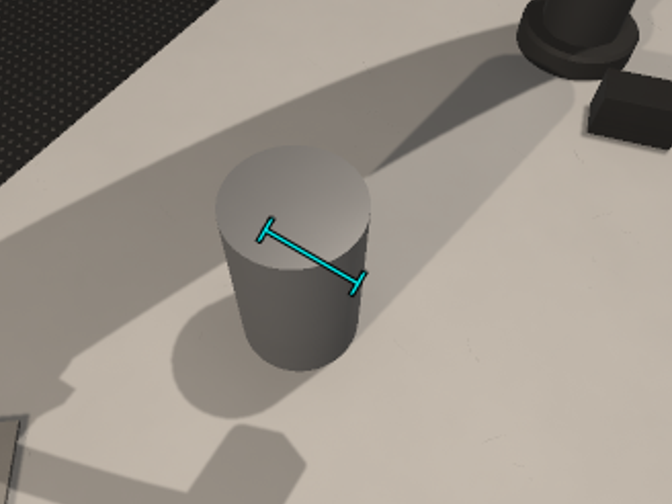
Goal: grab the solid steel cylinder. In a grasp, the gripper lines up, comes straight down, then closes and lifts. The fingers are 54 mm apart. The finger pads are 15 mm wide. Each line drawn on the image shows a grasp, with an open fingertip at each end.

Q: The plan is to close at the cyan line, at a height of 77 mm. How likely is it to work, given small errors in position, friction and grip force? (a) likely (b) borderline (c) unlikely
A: c
